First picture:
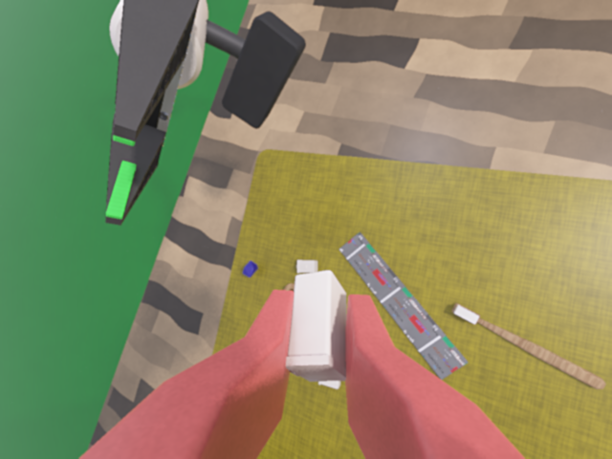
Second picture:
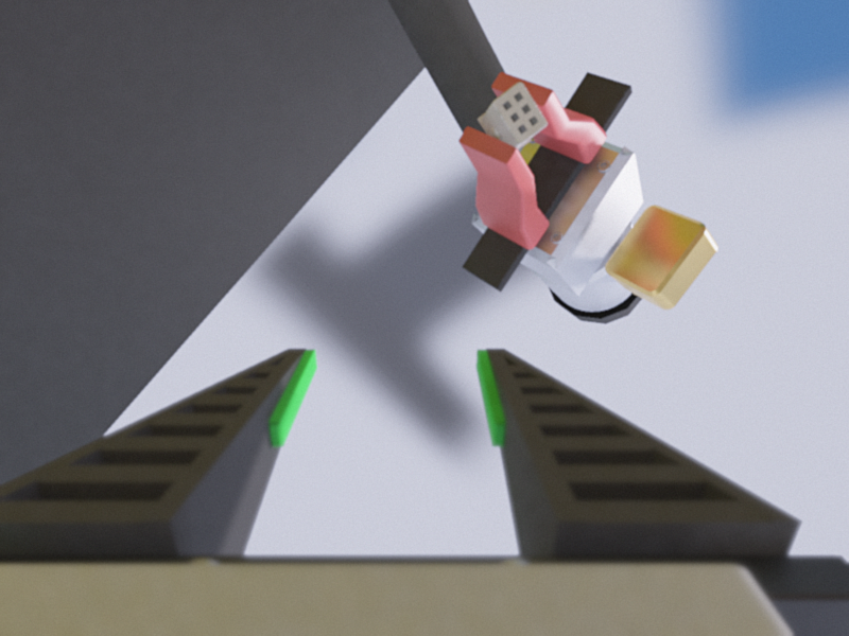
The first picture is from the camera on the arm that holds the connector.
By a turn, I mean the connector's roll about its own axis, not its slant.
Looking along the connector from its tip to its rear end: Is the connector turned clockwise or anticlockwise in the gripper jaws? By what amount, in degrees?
Clockwise, 22 degrees
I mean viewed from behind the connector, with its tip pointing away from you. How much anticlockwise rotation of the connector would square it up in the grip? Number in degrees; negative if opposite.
-22
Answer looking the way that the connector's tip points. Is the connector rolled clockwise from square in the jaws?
No
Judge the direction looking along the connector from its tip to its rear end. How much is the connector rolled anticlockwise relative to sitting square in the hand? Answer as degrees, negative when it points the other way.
-22
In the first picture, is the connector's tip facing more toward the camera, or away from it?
Away
